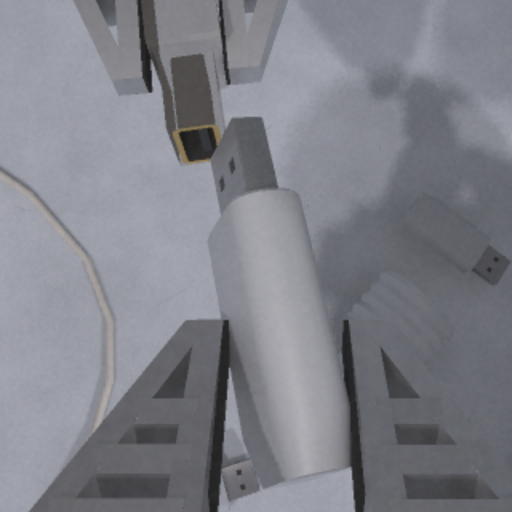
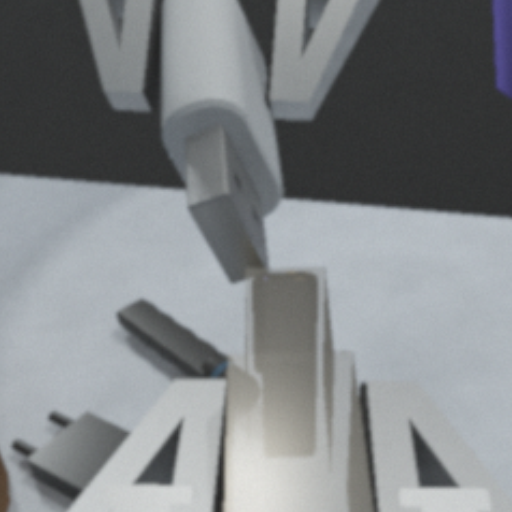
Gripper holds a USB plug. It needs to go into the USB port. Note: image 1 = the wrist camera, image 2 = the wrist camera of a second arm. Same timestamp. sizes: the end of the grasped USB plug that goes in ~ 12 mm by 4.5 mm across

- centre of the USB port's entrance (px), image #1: (200, 145)
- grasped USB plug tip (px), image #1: (235, 138)
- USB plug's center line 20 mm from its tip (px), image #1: (263, 272)
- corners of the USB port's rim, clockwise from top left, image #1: (177, 131), (212, 126), (220, 157), (188, 161)
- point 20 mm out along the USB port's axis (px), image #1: (216, 273)
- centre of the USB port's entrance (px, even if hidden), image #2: (285, 325)
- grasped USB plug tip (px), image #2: (229, 242)
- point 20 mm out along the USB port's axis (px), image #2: (279, 212)
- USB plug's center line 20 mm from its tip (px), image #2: (221, 126)
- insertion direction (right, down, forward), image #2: [0.03, 0.55, -0.83]
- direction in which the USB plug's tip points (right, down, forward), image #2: [0.09, 0.62, -0.78]
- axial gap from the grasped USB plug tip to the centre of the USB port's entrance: 3.3 mm
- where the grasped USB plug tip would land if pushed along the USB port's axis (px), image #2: (229, 262)
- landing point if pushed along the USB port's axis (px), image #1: (232, 117)
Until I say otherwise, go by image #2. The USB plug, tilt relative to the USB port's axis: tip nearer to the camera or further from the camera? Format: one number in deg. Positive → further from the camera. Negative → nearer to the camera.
+5
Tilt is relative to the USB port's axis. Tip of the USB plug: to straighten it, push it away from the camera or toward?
Toward
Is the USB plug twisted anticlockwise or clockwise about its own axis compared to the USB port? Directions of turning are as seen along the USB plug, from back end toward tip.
clockwise
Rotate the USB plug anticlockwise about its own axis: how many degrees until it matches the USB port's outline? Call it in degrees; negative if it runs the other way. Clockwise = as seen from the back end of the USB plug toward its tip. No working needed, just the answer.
+20
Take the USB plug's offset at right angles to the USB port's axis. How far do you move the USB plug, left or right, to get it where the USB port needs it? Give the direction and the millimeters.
5.5 mm right
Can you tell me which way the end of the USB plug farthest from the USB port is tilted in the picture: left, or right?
Left
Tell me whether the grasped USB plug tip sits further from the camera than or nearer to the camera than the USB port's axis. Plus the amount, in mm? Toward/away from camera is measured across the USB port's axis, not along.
nearer, 8.5 mm
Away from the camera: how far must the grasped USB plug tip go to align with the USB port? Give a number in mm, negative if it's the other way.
+8.5
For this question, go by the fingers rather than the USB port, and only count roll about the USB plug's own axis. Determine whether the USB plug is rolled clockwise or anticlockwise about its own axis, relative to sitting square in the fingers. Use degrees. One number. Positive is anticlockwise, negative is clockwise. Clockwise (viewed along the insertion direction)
-19
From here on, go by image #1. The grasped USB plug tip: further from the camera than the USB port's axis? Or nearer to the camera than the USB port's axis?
nearer
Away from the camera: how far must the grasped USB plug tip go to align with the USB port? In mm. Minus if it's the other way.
+8.7
